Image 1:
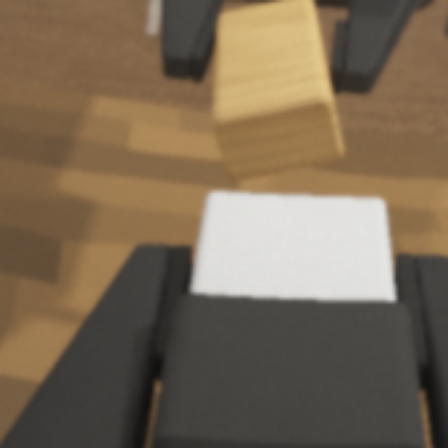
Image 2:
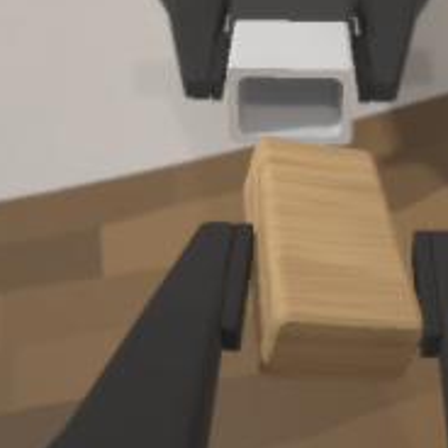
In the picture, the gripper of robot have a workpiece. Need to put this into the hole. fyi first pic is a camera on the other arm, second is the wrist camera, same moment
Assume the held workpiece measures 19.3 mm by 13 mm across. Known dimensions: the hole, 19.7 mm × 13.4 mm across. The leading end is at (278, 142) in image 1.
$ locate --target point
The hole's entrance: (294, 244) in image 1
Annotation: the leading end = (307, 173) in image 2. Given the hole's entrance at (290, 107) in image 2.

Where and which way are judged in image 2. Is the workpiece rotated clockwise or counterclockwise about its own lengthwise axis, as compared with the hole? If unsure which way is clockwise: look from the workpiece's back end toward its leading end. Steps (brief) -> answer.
Across its leading end, its midline runs from (253, 165) to (360, 180)
Matched to the hole, that would run from (252, 175) to (362, 170)
So it's rolled about 14° clockwise
=> clockwise
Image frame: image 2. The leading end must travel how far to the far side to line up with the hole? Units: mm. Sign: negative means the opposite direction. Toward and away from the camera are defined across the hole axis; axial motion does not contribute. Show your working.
Image 2: leading end at (307, 173), hole at (290, 107)
Image 1: leading end at (278, 142), hole at (294, 244)
Let g be the gap along the axis, d the offset away from image 2's camera, and s the offset to the right in image 2
s ≈ 2.9 mm
In image 2 it looks 10.7 mm out along the axis: 0.56 g + 0.83 d - 0.02 s = 10.7
In image 1 it looks 16.0 mm out along the axis: 0.67 g - 0.74 d + 0.01 s = 16.0
Solving: g = 21.9 mm, d = -1.8 mm
=> 1.8
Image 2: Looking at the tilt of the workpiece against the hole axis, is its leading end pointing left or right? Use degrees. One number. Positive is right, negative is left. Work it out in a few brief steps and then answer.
Leading end at (307, 173)
30 mm back along its center line: (334, 311)
If it were straight, that would be at (313, 312)
The difference has a component of 21.1 px right
At about 7.68 px/mm, that's 21.1 / 7.68 = 2.7 mm
Its back end leans asin(2.7 / 30) = 5° that way, so its leading end points left
=> -5
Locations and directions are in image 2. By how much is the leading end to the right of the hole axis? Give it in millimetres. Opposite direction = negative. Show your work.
Leading end at (307, 173), hole at (290, 107)
Gap along the axis ≈ 21.9 mm
Pushed straight in, it lands at (306, 100)
Its miss has a component of 15.7 px right
Scale that way ≈ 5.34 px/mm
Offset = 15.7 / 5.34 = 2.9 mm
=> 2.9
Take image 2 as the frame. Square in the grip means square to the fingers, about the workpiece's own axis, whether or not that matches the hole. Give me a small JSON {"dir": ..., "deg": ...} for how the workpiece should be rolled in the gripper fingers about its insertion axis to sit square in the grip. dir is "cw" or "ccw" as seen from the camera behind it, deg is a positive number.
{"dir": "ccw", "deg": 14}
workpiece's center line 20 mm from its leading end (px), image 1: (273, 77)
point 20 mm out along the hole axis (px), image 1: (296, 159)
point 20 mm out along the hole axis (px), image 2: (289, 174)
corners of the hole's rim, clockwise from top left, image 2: (236, 76), (344, 78), (341, 137), (239, 135)
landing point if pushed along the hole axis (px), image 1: (272, 234)
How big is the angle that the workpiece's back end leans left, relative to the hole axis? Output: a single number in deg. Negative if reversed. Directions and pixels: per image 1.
5
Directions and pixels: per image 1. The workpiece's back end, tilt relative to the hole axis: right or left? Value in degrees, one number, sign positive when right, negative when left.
-5
